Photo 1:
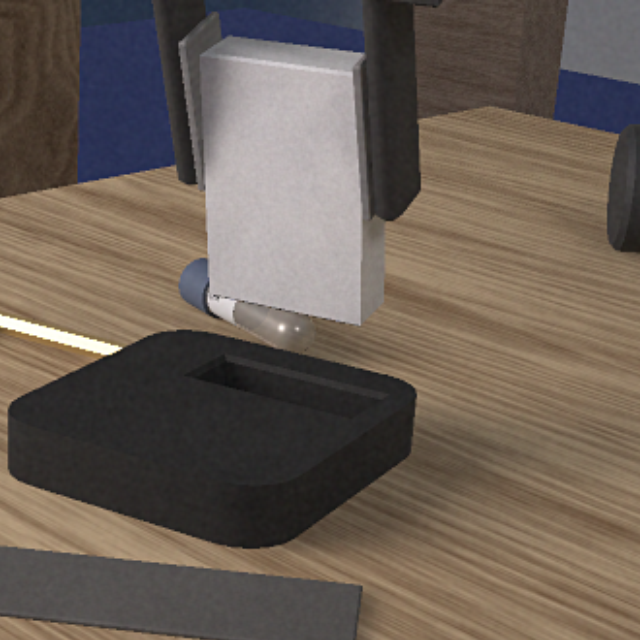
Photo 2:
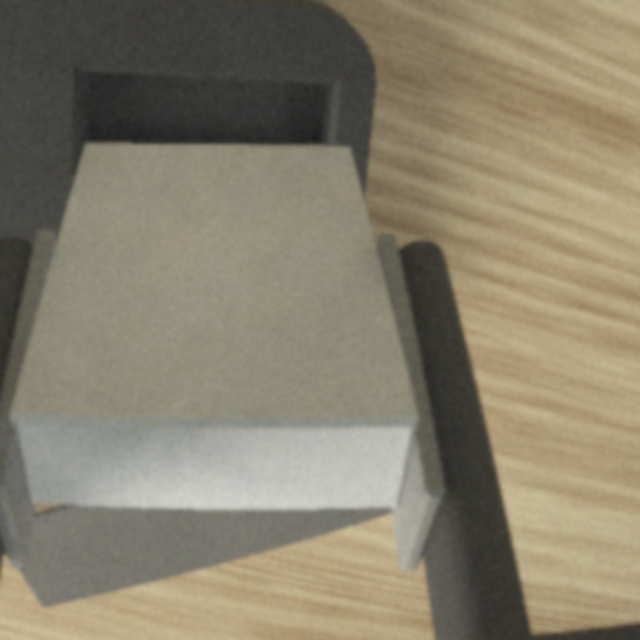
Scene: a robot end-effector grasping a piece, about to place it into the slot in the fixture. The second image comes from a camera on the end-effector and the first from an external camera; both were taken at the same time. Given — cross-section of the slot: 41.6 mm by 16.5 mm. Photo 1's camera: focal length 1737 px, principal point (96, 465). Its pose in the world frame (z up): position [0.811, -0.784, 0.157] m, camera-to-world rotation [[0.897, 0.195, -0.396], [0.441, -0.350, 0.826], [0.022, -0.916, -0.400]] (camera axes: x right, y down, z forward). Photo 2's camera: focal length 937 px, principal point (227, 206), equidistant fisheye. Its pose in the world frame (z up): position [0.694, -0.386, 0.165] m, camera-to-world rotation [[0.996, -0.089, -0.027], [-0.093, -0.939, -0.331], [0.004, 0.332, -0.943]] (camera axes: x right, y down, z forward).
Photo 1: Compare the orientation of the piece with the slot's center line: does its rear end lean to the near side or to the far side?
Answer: Near side
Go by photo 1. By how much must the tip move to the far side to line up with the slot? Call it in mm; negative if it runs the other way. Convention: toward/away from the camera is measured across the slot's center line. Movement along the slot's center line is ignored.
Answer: 3.1
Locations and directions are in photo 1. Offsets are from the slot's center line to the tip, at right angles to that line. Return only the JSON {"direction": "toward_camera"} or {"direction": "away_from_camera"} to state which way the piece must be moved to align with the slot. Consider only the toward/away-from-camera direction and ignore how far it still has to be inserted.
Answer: {"direction": "away_from_camera"}
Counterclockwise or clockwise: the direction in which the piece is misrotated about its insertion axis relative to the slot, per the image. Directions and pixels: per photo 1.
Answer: counterclockwise
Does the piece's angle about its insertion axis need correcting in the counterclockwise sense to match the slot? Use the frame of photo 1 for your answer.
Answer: No.
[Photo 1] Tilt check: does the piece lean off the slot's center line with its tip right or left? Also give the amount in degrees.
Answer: 4° right
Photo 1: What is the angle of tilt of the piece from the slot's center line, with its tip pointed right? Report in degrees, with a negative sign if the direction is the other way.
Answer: 4
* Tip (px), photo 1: (295, 300)
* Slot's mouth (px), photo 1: (285, 384)
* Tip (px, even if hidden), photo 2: (217, 181)
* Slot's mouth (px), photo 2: (204, 127)
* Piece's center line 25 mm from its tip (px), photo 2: (216, 278)
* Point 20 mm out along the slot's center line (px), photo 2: (201, 162)
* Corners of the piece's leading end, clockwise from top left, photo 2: (91, 145), (344, 148), (338, 215), (95, 212)
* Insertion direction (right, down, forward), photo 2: [0.00, -0.33, 0.94]
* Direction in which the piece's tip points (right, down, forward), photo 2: [0.00, -0.50, 0.87]
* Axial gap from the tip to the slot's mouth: 21.6 mm
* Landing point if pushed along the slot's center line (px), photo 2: (218, 141)
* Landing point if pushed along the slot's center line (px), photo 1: (289, 389)
